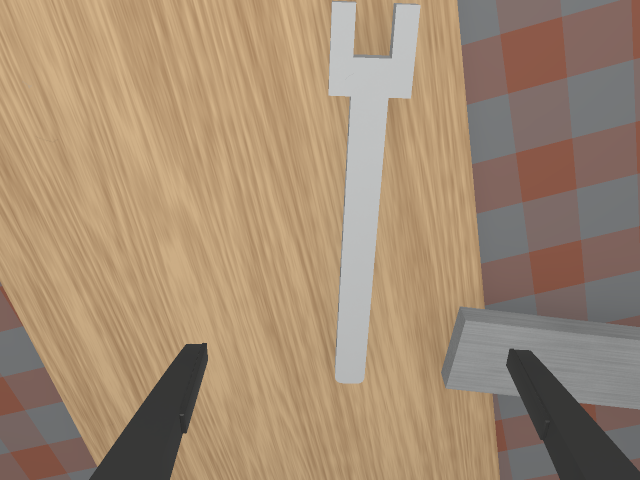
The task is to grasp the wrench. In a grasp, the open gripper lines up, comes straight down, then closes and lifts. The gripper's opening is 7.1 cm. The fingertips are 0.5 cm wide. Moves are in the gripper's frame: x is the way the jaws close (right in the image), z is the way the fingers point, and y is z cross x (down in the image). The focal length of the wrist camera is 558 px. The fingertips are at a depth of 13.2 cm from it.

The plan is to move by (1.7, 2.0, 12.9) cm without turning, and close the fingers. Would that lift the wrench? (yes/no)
yes

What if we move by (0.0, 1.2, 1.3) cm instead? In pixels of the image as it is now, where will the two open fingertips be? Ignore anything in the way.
(219, 356) and (485, 361)

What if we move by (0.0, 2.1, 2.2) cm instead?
(226, 362) and (472, 367)
